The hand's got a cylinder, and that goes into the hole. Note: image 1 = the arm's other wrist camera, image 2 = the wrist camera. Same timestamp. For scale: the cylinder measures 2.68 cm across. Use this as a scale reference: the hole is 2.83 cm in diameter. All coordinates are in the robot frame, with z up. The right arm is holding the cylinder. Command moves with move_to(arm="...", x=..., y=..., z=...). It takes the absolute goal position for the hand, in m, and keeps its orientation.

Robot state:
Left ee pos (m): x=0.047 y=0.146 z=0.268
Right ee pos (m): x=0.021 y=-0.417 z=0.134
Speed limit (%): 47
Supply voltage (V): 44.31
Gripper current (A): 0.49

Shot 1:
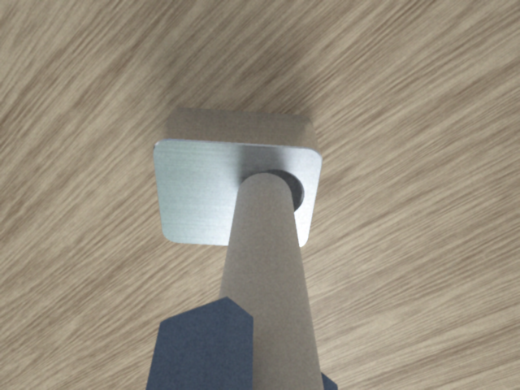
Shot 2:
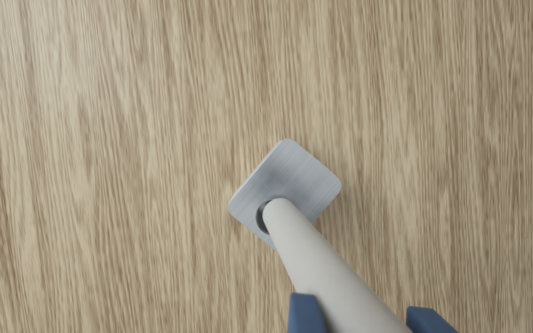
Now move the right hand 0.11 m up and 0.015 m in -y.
move_to(arm="right", x=0.021, y=-0.432, z=0.244)
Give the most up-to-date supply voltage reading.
44.31 V
